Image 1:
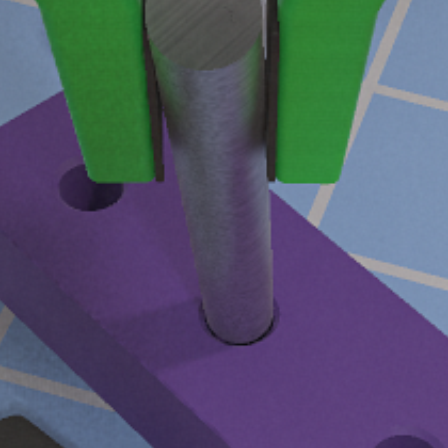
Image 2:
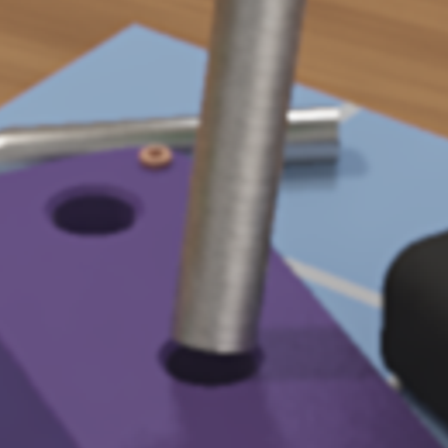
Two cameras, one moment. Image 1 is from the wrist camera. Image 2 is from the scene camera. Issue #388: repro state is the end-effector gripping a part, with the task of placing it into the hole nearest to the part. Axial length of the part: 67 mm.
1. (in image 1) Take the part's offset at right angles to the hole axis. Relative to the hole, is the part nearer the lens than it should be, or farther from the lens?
Nearer
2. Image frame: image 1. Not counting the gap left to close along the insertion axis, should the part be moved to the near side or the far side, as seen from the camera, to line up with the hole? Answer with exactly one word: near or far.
far
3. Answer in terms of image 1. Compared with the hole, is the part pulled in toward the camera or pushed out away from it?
Pulled in
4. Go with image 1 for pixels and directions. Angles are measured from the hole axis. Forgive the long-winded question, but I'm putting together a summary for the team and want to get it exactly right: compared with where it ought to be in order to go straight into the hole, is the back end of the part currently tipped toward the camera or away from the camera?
Toward
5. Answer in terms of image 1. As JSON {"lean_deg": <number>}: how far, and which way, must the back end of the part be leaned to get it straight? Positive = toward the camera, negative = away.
{"lean_deg": -20}
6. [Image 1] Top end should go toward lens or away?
away
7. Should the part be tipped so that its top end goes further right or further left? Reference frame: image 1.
right
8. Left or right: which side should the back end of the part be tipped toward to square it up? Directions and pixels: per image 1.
Right
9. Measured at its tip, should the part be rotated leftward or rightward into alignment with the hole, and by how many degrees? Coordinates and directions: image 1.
Leftward, 2°
